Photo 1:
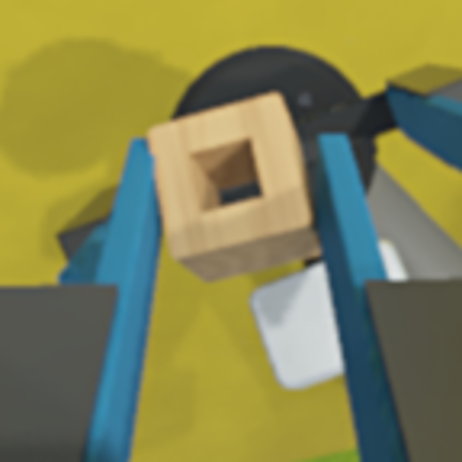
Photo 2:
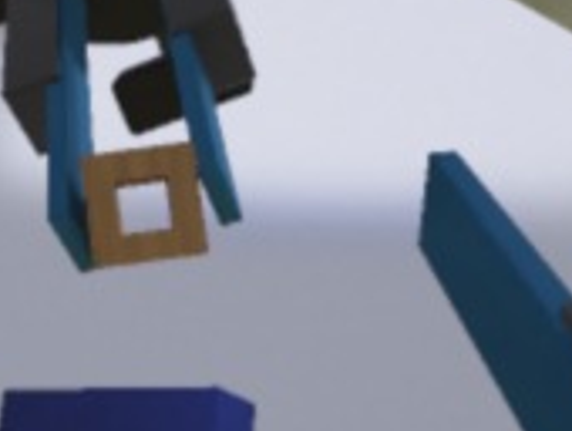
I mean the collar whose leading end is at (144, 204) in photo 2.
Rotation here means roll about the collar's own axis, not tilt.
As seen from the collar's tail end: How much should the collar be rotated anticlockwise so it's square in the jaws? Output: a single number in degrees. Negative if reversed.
-11
